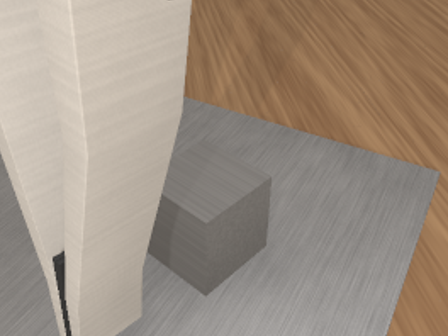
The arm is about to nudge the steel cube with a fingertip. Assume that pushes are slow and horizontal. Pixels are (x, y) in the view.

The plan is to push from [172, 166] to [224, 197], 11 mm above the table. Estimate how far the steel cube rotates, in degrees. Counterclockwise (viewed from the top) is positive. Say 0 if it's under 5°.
-26

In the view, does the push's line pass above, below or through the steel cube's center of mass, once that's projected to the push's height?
Above it

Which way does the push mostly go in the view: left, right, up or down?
right
